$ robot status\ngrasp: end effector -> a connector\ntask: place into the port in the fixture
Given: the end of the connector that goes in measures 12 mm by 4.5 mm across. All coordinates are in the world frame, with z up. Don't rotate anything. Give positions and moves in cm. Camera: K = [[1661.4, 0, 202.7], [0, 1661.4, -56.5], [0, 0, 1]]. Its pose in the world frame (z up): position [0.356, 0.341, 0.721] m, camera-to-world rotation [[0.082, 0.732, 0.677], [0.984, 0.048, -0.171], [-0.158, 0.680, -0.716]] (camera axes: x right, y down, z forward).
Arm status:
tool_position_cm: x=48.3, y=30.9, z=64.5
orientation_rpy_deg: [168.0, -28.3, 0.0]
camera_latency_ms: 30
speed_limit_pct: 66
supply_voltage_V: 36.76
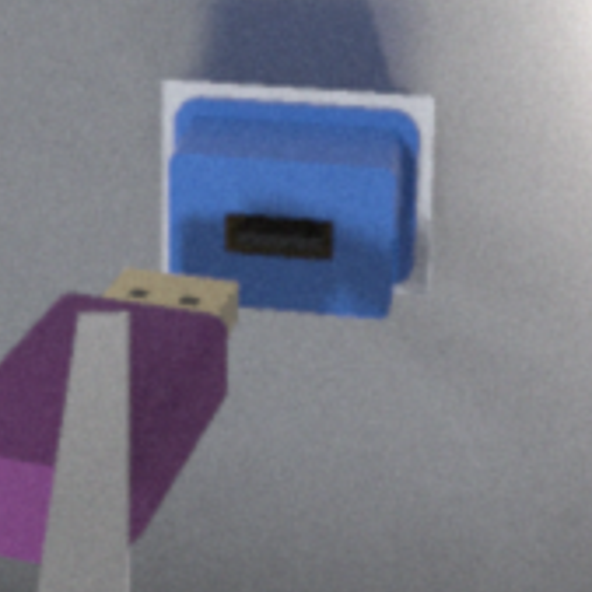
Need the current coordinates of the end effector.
x=48.3, y=30.9, z=64.5

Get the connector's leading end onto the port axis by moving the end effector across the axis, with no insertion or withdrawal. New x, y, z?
x=48.7, y=31.6, z=64.7

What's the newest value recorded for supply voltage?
36.76 V
